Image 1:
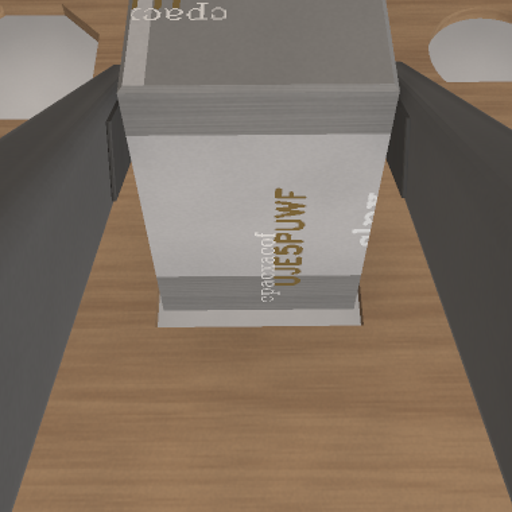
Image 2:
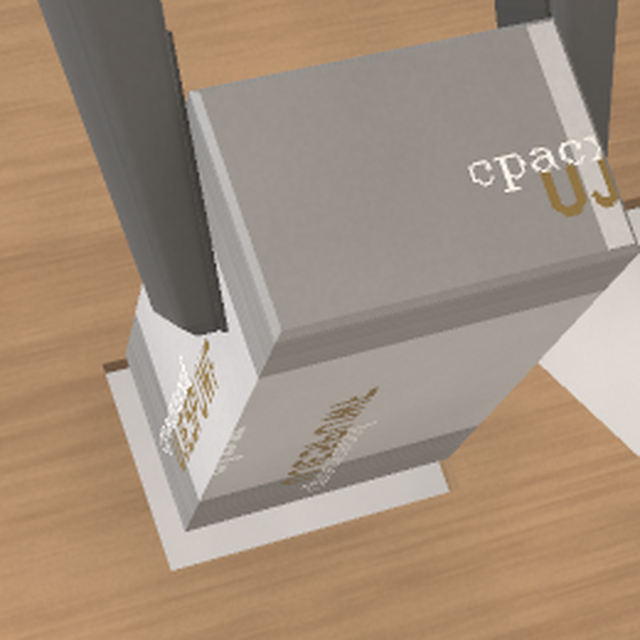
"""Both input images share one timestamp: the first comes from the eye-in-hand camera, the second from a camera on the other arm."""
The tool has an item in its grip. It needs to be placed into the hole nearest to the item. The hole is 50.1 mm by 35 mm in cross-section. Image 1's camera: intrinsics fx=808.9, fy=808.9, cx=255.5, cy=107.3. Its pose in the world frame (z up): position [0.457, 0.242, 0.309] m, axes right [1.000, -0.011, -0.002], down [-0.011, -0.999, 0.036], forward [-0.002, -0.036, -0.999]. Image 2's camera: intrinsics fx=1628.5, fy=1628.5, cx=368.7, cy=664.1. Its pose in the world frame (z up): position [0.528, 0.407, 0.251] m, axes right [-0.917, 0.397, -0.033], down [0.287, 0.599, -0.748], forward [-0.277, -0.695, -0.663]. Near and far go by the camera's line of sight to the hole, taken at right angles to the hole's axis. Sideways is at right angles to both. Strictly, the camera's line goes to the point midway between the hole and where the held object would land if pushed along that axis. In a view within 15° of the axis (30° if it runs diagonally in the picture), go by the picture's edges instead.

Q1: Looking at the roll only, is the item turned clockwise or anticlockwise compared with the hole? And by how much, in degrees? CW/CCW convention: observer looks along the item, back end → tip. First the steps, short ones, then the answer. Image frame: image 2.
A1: Across its tip, its midline runs from (260, 328) to (316, 491)
Matched to the hole, that would run from (260, 328) to (316, 491)
So it's rolled about 0°
Answer: 0°

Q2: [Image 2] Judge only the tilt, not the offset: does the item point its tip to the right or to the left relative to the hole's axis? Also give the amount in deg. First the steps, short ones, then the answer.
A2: Tip at (288, 409)
50 mm back along its center line: (359, 283)
If it were straight, that would be at (361, 283)
The difference has a component of 1.7 px to the left
At about 7.8 px/mm, that's 1.7 / 7.8 = 0.2 mm
Its back end leans asin(0.2 / 50) = 0° that way
Answer: 0°

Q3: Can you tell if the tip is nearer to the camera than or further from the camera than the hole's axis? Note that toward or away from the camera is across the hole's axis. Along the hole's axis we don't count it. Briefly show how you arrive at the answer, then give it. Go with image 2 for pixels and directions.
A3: Image 2: tip at (288, 409), hole at (284, 427)
Image 1: tip at (258, 255), hole at (258, 260)
Let g be the gap along the axis, d the offset away from image 2's camera, and s the offset to the right in image 2
s ≈ -0.9 mm
In image 2 it looks 2.8 mm out along the axis: 0.36 g + 0.93 d = 2.8
In image 1 it looks 1.4 mm out along the axis: 0.47 g - 0.6 d + 0.65 s = 1.4
Solving: g = 5.4 mm, d = 0.9 mm
Answer: further

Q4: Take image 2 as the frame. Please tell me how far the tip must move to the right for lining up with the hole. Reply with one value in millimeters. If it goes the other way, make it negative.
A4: 0.9

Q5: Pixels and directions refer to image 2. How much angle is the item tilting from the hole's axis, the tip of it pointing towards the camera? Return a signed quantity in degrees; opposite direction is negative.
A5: 0
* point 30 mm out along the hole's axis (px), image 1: (257, 196)
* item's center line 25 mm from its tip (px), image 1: (258, 201)
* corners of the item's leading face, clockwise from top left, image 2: (131, 360), (384, 297), (440, 456), (187, 527)
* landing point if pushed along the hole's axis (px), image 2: (282, 420)
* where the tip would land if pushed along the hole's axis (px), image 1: (258, 265)

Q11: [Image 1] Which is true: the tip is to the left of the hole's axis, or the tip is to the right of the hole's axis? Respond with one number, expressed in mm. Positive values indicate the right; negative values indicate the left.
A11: -0.1
